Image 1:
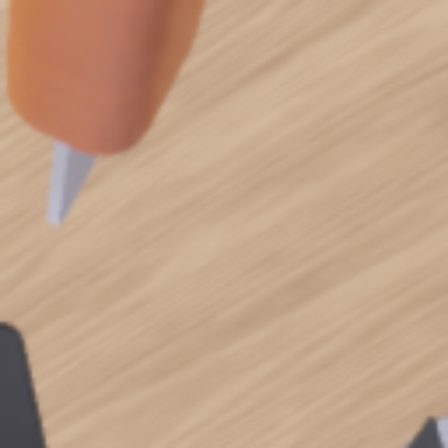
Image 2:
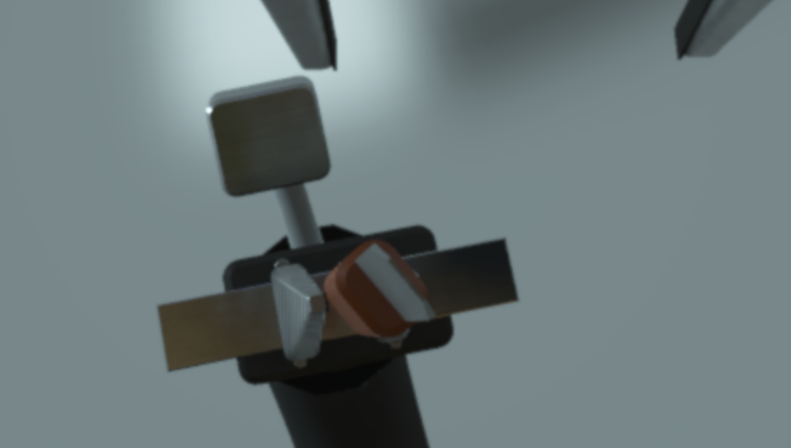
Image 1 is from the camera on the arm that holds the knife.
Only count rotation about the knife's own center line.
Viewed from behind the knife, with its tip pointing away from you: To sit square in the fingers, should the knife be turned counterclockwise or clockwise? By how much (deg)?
counterclockwise, 30°
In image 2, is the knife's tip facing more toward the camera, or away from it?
toward
